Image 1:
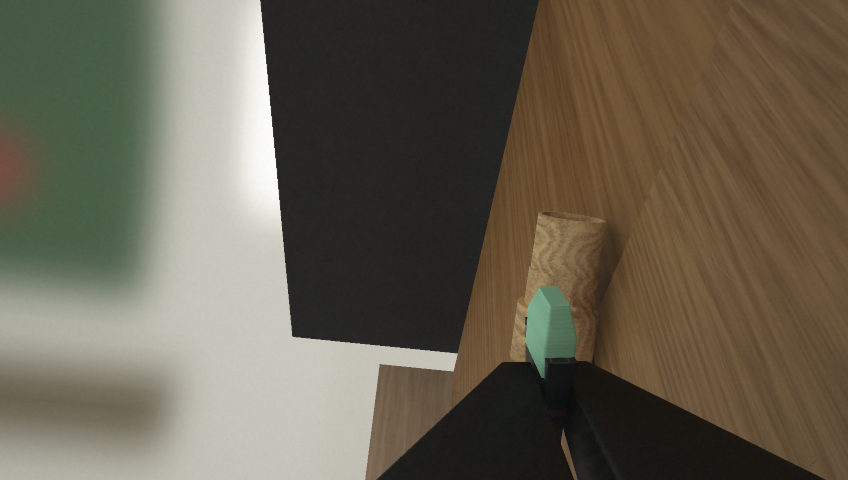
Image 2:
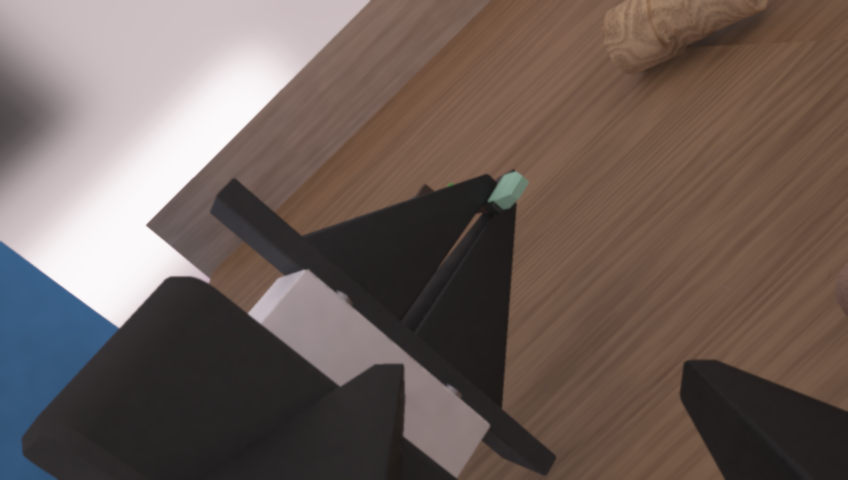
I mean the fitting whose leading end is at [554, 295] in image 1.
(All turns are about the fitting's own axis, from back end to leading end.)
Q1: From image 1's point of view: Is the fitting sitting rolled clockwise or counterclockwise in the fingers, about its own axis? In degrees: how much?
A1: 5° counterclockwise
